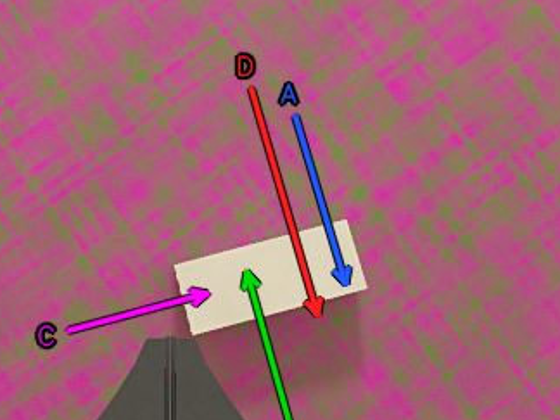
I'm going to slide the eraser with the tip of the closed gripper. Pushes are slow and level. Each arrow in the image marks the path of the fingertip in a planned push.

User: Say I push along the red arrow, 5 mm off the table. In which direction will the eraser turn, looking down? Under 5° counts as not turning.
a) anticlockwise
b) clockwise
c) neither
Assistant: b
